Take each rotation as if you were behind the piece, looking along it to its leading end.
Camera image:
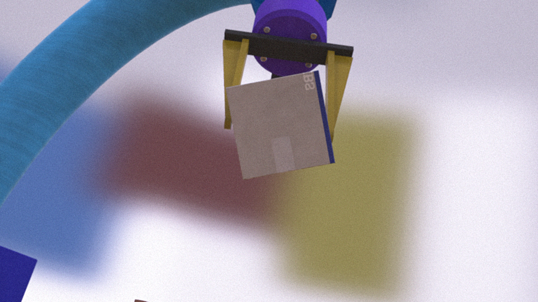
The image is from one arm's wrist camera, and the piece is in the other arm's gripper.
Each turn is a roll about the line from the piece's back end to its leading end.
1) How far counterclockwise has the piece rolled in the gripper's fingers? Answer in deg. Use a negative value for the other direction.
-18
